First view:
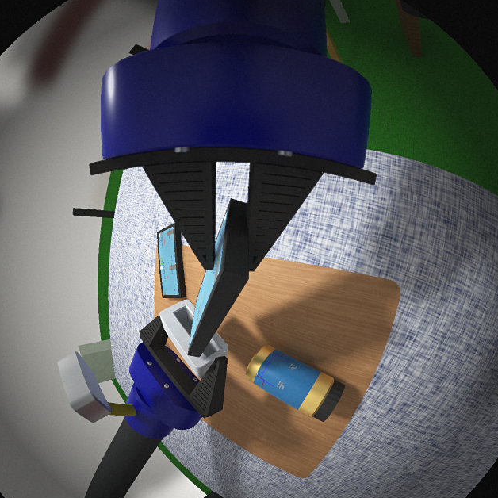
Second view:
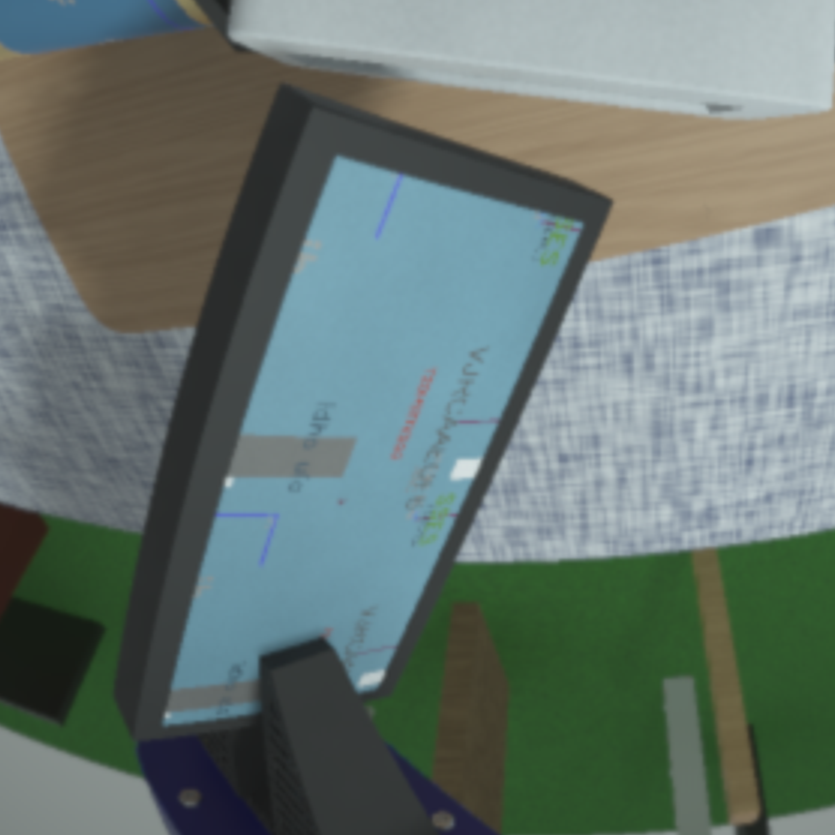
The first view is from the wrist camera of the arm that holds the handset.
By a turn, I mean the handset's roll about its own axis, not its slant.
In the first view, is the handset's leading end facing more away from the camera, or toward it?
Away
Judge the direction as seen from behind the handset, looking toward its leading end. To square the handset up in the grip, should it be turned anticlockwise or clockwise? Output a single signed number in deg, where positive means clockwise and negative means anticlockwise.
-2
